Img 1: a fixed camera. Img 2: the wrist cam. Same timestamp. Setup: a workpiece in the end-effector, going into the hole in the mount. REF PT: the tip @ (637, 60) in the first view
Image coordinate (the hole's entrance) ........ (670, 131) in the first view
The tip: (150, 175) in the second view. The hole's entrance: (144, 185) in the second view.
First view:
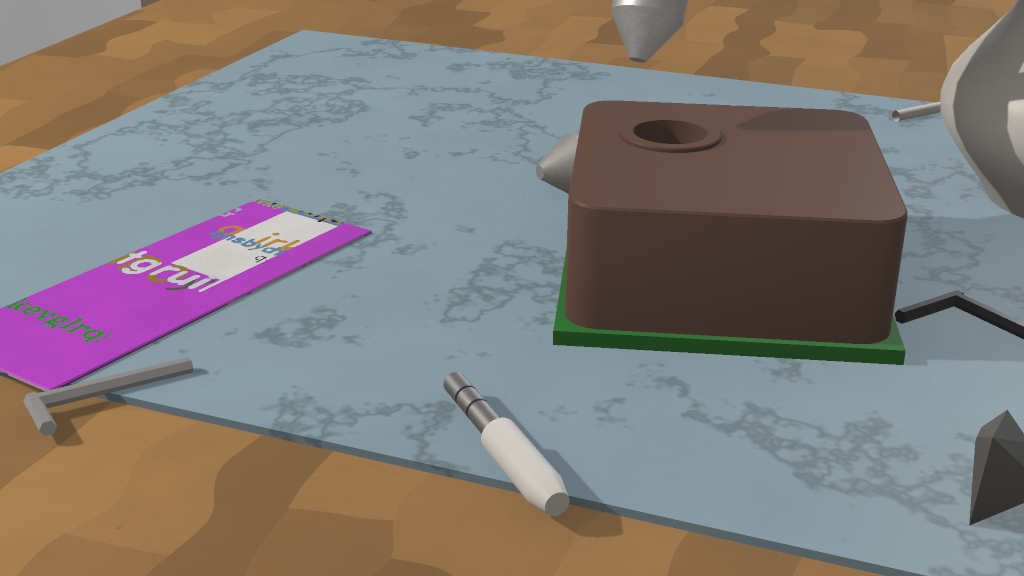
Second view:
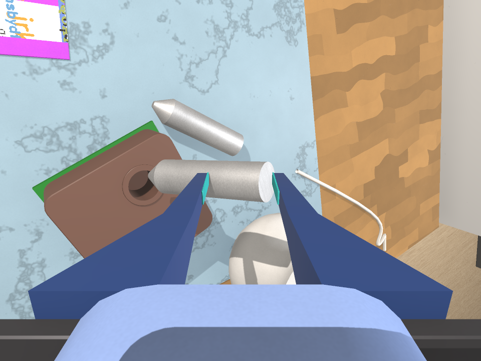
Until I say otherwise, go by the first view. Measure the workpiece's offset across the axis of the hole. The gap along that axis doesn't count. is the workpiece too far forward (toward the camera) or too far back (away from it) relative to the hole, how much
too far back, 5.2 mm

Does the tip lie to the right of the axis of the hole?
No

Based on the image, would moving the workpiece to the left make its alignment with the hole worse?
Yes

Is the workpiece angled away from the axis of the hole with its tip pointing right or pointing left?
Left

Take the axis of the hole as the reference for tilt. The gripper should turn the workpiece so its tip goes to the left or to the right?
So the tip goes to the right.

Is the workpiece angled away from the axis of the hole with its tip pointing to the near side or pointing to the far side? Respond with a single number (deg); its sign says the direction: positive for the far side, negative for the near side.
-30

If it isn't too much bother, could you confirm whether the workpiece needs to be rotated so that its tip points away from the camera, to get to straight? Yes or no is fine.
Yes
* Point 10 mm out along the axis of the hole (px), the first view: (672, 101)
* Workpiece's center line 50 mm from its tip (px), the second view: (209, 178)
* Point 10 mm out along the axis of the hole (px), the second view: (148, 188)
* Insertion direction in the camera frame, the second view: [-0.51, -0.22, 0.83]
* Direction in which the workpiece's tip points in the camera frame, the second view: [-0.88, -0.05, 0.48]
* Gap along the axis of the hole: 0.0215 m
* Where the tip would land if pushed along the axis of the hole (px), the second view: (142, 169)
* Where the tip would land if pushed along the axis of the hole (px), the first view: (634, 124)
